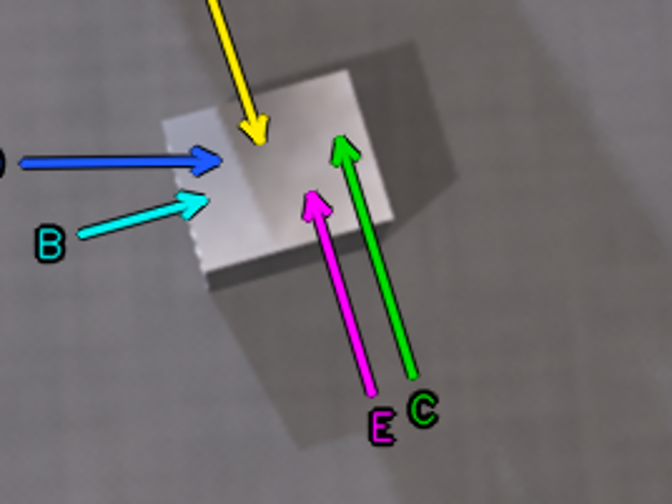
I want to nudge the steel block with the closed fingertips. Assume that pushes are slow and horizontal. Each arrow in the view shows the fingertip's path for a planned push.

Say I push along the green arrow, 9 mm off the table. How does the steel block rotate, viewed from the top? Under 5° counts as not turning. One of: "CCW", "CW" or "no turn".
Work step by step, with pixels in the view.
The push goes from [413, 375] to [340, 140].
In the view, it goes mostly up.
The center of mass is at [275, 185].
The push's line passes right of the center of mass.
Pushing up, right of the center of mass, turns it counterclockwise.
Answer: CCW
